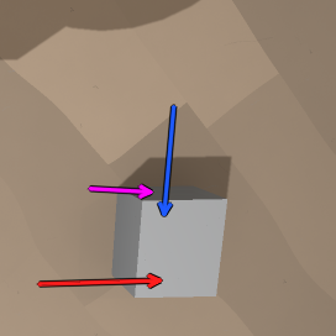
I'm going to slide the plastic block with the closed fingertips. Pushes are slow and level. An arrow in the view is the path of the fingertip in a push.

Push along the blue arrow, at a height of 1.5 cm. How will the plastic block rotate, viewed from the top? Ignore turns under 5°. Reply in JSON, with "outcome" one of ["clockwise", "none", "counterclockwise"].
{"outcome": "none"}
